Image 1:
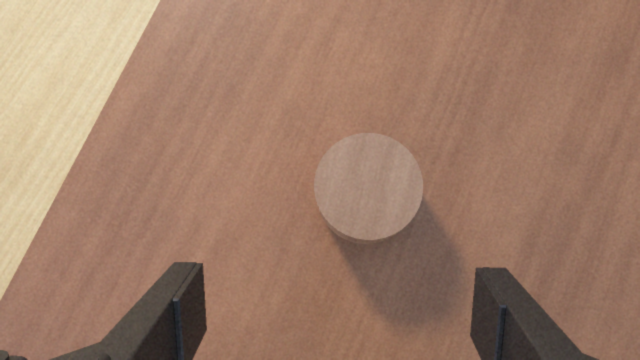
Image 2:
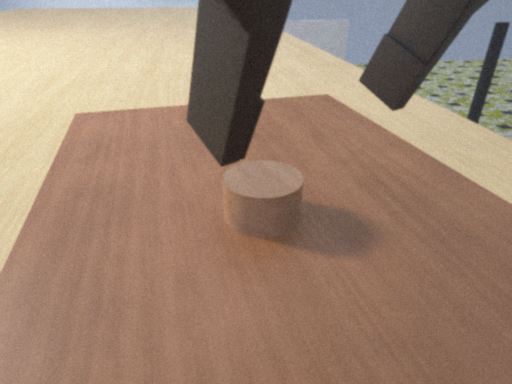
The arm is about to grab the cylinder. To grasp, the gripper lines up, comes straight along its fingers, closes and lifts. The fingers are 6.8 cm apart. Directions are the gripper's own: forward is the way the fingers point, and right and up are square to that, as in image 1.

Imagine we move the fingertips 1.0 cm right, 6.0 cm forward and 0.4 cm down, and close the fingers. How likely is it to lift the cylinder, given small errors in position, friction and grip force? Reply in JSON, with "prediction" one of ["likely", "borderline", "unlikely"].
{"prediction": "borderline"}

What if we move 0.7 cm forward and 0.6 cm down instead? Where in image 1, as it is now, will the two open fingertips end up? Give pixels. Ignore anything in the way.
(213, 306) and (464, 311)

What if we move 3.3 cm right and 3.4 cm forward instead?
(335, 248) and (551, 252)

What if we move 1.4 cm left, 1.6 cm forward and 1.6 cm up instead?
(167, 215) and (411, 219)
